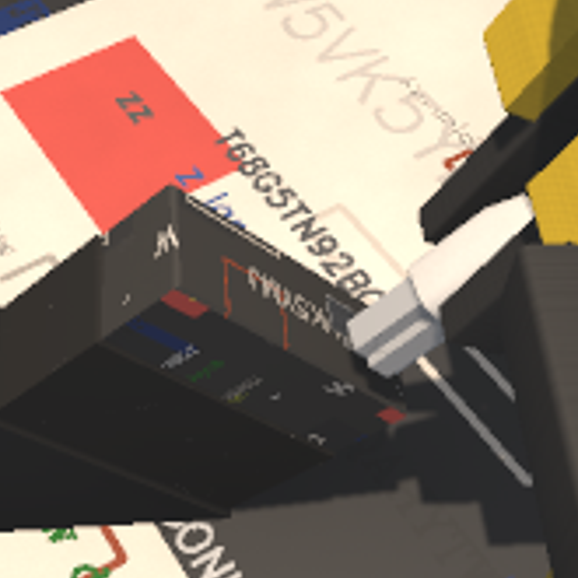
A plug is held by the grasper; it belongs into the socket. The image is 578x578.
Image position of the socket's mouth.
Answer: (351, 325)
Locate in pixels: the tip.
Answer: (370, 349)
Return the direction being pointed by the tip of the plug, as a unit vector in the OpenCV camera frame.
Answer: [-0.68, 0.54, 0.50]
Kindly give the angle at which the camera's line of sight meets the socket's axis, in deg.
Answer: 62 degrees
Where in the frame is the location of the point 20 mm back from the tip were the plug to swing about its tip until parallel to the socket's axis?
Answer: (463, 297)
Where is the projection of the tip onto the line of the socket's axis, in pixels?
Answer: (369, 314)
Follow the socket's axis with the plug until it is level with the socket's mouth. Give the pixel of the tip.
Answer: (352, 359)
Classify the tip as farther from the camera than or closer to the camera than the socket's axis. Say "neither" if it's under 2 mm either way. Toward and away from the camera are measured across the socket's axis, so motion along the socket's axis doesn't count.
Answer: Closer
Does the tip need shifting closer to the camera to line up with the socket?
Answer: No
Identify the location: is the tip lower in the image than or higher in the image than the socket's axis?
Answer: Lower
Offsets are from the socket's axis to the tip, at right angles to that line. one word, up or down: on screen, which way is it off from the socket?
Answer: down
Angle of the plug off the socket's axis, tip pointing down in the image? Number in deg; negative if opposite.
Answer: +6
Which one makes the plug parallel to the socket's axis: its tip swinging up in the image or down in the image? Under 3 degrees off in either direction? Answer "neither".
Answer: Up
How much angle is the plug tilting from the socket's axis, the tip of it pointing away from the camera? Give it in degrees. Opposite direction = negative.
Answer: -5
